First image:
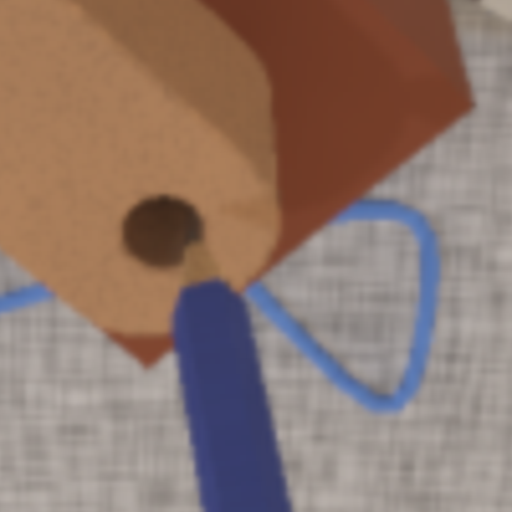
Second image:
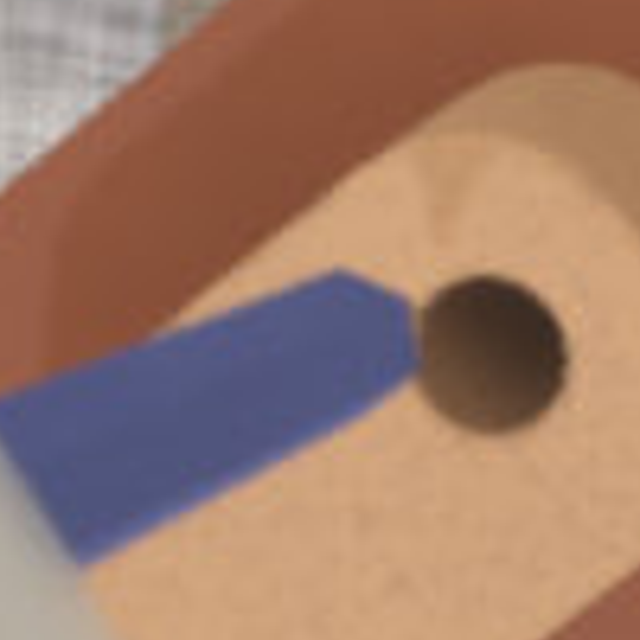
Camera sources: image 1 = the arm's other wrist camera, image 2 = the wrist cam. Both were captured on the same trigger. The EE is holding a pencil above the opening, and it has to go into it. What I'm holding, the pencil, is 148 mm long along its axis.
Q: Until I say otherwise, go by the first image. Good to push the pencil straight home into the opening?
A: No. Tilt the pencil's tail end 5.1 deg left, pivoting on its leading end. Move the pencil 3.2 mm left and 3.4 mm away from the camera. Then push it straight in.
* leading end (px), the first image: (193, 233)
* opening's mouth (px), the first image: (163, 234)
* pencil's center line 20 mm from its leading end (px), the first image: (211, 326)
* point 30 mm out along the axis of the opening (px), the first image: (161, 379)
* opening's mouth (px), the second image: (487, 357)
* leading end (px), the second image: (414, 313)
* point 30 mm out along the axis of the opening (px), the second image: (379, 469)
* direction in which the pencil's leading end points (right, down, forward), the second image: [0.28, 0.09, 0.95]
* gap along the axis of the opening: 5.8 mm
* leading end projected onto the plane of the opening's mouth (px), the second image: (434, 294)
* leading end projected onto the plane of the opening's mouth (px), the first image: (193, 208)
